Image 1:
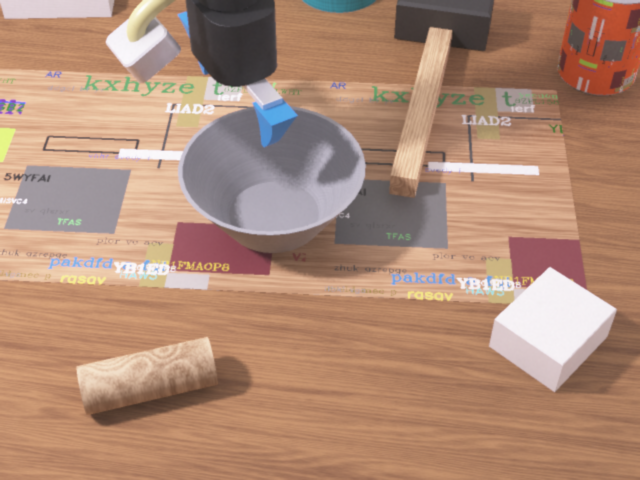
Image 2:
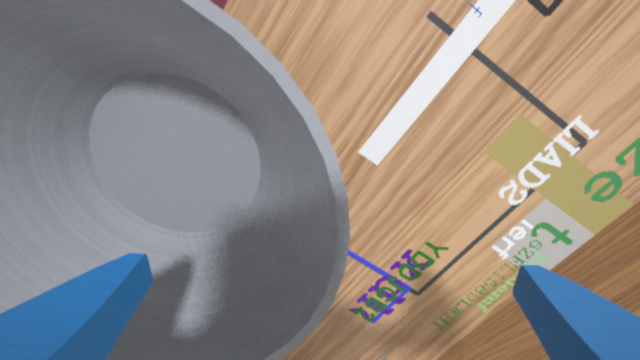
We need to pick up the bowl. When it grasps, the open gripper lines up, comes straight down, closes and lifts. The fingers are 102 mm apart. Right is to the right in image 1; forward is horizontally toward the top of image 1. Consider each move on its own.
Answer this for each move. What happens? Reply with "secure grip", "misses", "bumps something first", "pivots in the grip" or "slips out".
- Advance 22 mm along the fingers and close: pivots in the grip
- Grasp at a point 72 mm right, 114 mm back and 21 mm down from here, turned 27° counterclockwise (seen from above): pivots in the grip
